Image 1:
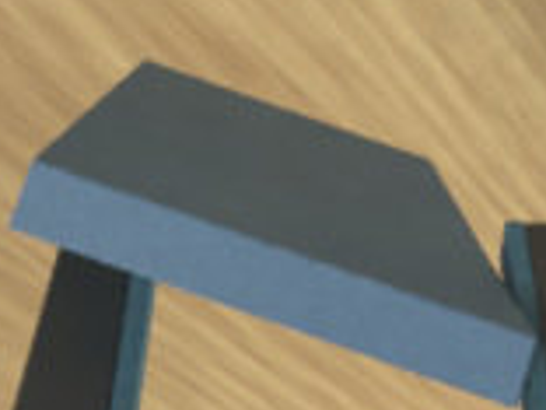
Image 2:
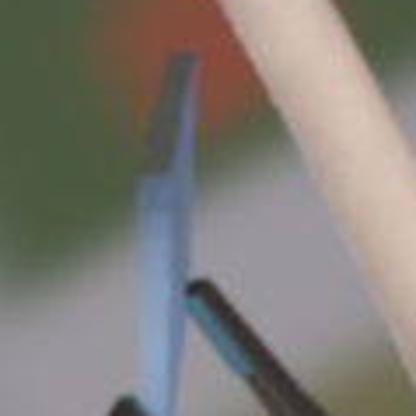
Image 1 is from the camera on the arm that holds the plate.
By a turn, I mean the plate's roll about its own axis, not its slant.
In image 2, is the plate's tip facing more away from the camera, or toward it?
toward

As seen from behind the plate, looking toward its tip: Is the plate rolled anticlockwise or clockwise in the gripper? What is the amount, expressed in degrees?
17.0 deg clockwise
